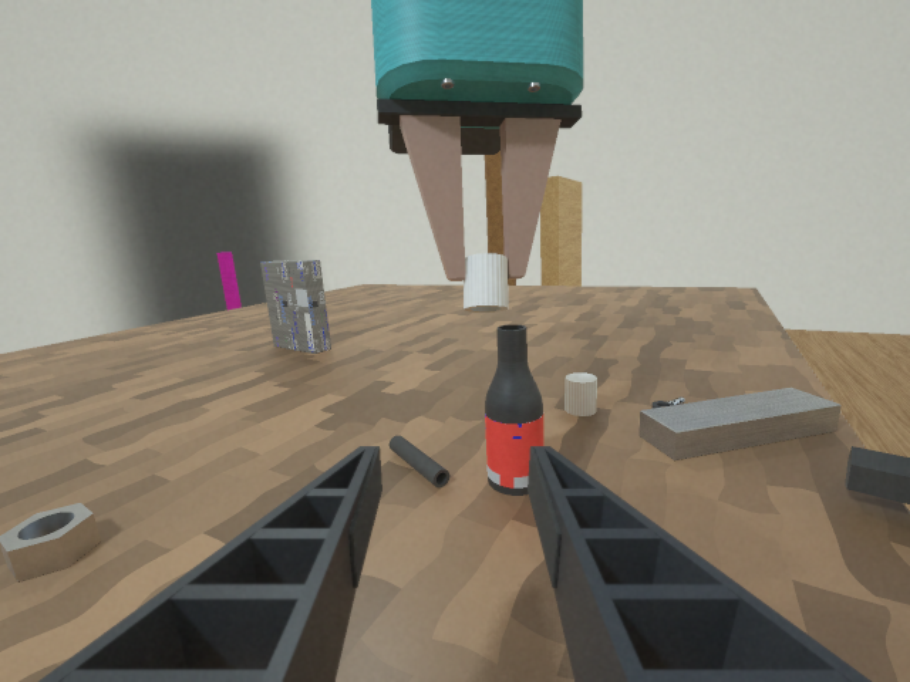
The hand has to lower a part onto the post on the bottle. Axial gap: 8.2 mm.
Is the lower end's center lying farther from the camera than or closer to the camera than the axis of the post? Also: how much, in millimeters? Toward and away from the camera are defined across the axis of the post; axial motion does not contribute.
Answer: Unclear from this view: somewhere between 8.0 mm closer and 4.0 mm farther. I'd look again from closer, or from another side.
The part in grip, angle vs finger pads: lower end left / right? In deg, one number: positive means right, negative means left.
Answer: -3.6
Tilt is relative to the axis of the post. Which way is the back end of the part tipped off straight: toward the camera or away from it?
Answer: The back end is tipped away from the camera.
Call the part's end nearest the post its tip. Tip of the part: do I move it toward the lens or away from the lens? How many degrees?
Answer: Away from the lens, 19.5°
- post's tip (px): [511, 327]
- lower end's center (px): [486, 309]
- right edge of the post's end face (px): [526, 326]
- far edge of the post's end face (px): [511, 324]
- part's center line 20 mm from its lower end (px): [485, 264]
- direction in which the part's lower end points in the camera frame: [0.01, 1.00, -0.09]
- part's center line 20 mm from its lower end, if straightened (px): [484, 263]
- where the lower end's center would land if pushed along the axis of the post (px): [486, 327]
